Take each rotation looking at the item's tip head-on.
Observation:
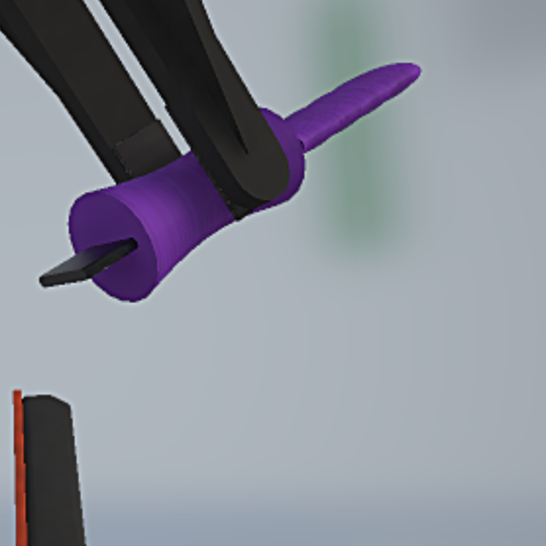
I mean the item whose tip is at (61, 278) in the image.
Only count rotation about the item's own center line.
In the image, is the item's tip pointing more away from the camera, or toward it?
Toward

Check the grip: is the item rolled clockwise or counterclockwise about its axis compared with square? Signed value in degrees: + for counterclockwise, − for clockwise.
-11

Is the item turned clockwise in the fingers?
Yes
